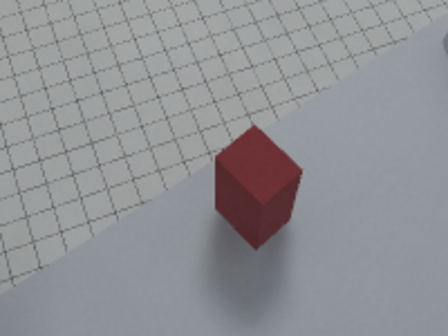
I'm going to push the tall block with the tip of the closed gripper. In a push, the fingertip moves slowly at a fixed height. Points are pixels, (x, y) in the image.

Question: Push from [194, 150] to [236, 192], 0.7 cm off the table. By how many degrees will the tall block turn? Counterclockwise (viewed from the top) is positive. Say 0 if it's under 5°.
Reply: 0
